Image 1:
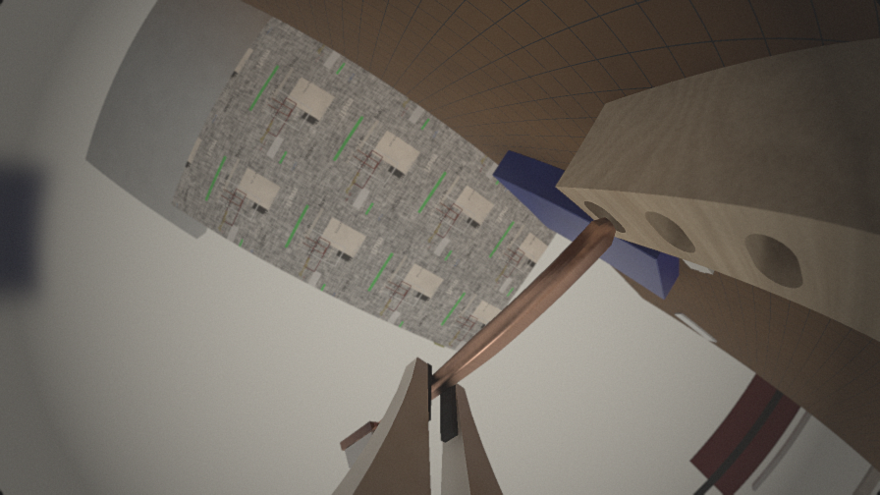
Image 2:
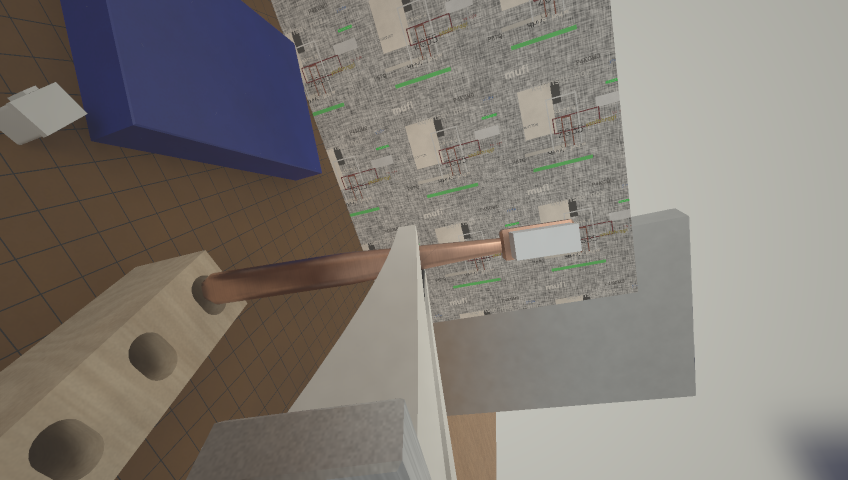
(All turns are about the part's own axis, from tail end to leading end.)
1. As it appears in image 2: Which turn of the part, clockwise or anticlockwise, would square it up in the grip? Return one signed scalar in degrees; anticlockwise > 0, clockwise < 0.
28
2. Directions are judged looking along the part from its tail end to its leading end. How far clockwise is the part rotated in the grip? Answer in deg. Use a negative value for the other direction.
28
